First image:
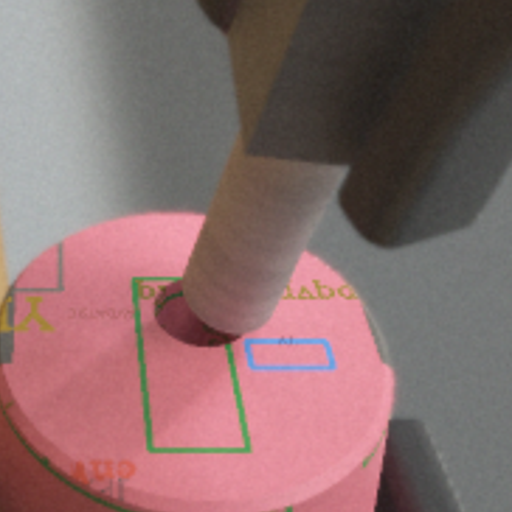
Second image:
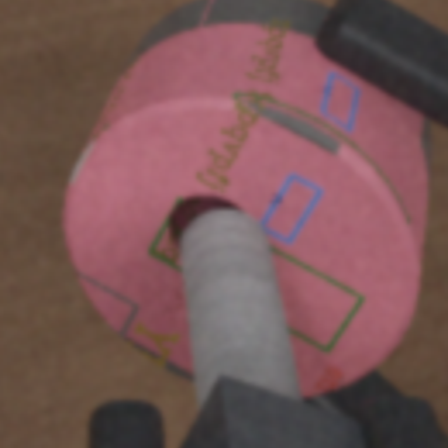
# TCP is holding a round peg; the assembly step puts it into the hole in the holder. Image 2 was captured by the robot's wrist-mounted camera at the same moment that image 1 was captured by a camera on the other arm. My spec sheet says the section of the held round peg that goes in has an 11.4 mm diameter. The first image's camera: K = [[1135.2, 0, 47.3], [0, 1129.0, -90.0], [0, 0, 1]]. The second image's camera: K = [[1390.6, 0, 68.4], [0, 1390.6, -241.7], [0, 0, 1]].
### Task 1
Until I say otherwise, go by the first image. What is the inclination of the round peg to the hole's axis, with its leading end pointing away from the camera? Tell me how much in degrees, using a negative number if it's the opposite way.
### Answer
13
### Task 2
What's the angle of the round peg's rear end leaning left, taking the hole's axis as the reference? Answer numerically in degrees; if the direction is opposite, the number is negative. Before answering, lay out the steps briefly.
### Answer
Leading end at [228, 290]
30 mm back along its center line: [300, 127]
If it were straight, that would be at [246, 76]
The difference has a component of 56.4 px right
At about 9.63 px/mm, that's 56.4 / 9.63 = 5.9 mm
Its rear end leans asin(5.9 / 30) = 11° that way, so its leading end points left
Answer: -11
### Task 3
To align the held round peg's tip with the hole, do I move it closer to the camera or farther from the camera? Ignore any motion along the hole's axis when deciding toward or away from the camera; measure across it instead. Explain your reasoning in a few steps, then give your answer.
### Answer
The first image: leading end at [228, 290], hole at [201, 311]
The second image: leading end at [225, 248], hole at [212, 232]
Let g be the gap along the axis, d the offset away from the first image's camera, and s the offset to the right in the first image
s ≈ 3.0 mm
In the first image it looks 2.7 mm out along the axis: 0.73 g + 0.68 d - 0.01 s = 2.7
In the second image it looks 2.1 mm across the axis (right is positive): -0.94 d + 0.35 s = 2.1
Solving: g = 4.8 mm, d = -1.1 mm
Answer: farther
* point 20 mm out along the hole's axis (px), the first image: [211, 177]
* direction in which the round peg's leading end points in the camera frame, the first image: [-0.15, 0.77, 0.62]
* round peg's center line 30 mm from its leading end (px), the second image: [253, 427]
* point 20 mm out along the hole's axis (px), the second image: [177, 339]
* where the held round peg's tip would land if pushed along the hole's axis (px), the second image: [232, 224]
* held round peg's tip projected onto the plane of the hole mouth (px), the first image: [226, 321]
